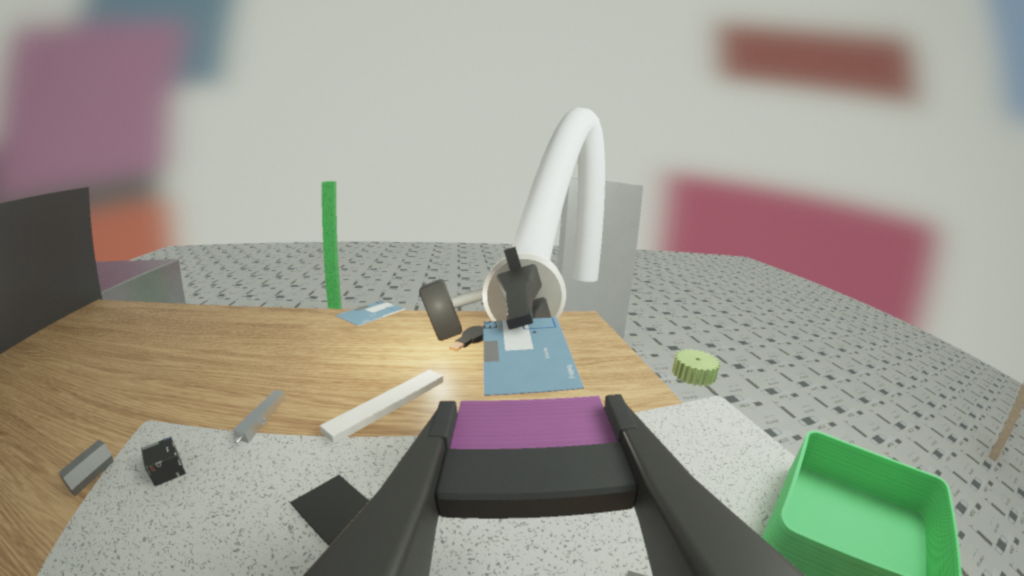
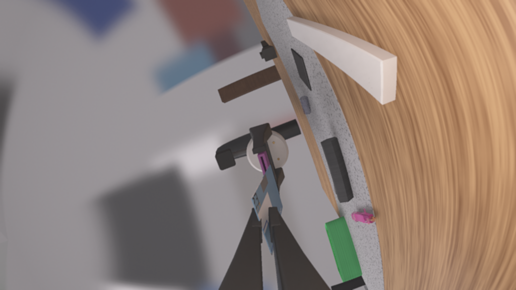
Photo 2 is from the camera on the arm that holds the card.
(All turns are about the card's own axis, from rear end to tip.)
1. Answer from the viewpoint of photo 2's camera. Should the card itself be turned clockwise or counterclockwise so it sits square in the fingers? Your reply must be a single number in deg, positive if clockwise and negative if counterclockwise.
14.9

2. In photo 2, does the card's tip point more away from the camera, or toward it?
away

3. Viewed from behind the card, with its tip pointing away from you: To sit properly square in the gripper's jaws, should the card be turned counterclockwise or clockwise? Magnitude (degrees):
clockwise, 14.9 deg

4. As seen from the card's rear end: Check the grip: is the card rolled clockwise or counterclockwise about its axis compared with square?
counterclockwise
